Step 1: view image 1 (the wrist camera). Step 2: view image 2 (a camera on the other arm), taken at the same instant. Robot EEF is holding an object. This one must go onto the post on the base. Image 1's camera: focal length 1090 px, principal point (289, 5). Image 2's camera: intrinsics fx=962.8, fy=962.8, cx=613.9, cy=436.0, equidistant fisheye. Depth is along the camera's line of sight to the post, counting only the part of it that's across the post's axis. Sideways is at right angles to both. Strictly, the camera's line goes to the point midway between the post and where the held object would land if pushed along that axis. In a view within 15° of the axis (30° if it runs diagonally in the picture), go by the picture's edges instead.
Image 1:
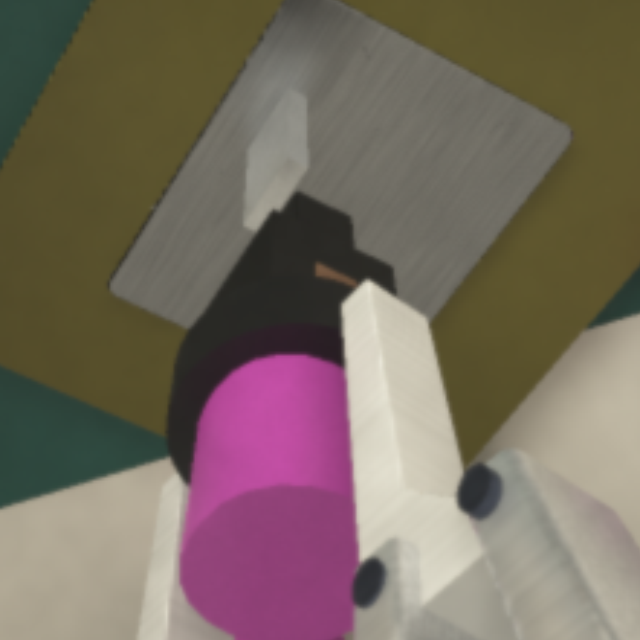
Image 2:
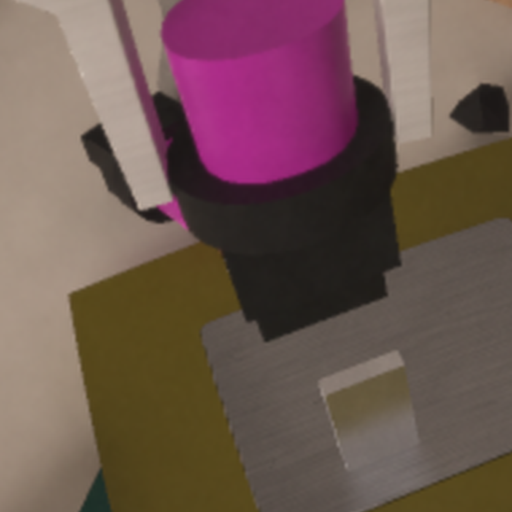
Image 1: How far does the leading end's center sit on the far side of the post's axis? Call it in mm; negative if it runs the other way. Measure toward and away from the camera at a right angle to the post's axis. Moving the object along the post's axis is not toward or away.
-3.9
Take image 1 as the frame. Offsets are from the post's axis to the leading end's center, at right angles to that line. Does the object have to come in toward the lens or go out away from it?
out
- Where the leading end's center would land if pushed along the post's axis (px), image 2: (339, 379)
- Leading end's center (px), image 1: (289, 255)
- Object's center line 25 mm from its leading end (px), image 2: (293, 200)
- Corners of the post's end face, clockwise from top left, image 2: (318, 380), (397, 349), (404, 364), (324, 395)
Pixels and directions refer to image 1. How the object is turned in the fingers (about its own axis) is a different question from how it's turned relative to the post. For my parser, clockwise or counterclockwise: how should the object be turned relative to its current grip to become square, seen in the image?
clockwise
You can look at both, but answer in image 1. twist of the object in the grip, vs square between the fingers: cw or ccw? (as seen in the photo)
ccw
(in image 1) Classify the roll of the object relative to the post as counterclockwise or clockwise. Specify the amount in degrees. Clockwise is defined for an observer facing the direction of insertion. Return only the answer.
0°
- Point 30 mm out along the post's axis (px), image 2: (337, 271)
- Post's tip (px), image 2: (361, 372)
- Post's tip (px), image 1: (275, 197)
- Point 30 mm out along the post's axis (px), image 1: (273, 295)
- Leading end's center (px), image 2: (318, 300)
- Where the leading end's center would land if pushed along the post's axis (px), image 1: (289, 179)
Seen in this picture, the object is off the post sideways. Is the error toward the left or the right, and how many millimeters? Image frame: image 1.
Toward the right, 2.7 mm
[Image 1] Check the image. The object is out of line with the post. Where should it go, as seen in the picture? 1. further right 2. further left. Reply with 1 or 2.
2
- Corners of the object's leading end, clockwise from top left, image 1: (296, 188), (353, 216), (282, 318), (226, 292)
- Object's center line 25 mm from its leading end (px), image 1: (289, 354)
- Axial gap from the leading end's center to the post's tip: 24.1 mm
